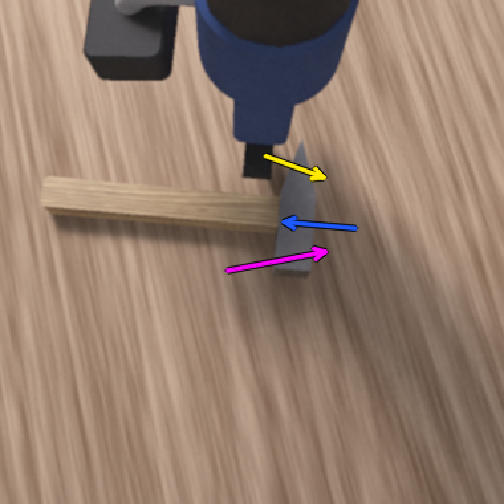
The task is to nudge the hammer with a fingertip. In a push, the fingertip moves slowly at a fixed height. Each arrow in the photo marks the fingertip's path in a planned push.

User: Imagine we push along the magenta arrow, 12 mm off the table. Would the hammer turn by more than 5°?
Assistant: Yes.
